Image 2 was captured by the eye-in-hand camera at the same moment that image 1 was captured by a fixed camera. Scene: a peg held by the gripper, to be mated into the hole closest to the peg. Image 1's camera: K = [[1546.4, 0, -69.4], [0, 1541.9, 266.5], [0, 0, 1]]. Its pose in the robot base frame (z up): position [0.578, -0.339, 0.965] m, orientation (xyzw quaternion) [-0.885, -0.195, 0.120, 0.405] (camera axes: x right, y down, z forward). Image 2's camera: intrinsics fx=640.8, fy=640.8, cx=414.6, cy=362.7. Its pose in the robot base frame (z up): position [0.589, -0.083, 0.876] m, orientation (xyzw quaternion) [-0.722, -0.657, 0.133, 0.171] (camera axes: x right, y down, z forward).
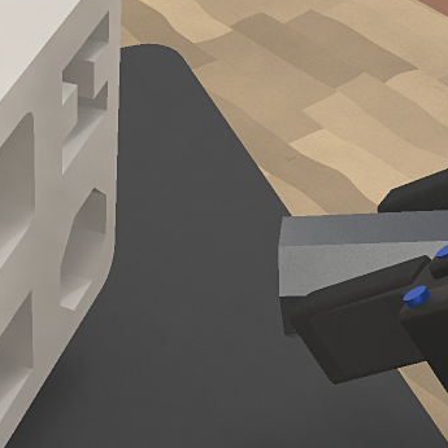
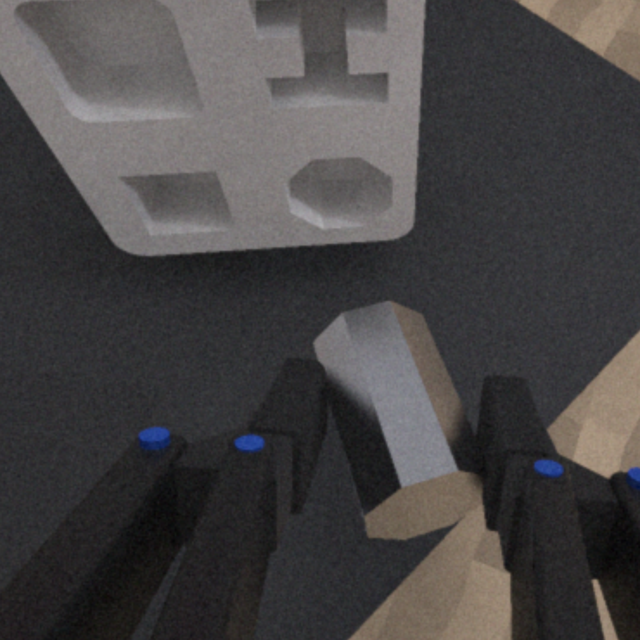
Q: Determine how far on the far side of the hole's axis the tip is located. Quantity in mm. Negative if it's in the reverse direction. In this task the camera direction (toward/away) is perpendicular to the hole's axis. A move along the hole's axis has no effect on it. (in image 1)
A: 1.7

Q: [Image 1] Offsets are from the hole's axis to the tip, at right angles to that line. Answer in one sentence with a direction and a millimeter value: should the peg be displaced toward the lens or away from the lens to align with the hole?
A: It should be displaced 1.7 mm toward the lens.

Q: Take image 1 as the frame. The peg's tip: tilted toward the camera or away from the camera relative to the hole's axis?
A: toward

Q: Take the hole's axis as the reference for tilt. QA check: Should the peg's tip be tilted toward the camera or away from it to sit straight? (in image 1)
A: The tip should be tilted 2° away from the camera.
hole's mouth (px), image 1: (83, 249)
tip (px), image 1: (286, 278)
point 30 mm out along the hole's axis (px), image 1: (211, 283)
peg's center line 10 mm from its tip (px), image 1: (334, 276)
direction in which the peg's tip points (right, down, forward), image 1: [-0.94, 0.03, 0.34]
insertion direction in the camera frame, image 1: [-0.89, -0.25, 0.37]
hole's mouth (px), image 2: (340, 195)
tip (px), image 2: (370, 342)
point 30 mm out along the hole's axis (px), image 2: (346, 293)
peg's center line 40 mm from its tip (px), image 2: (425, 497)
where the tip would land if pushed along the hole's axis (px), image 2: (357, 187)
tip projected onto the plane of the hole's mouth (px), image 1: (91, 228)

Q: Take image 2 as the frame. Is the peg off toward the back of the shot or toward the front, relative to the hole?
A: Toward the front
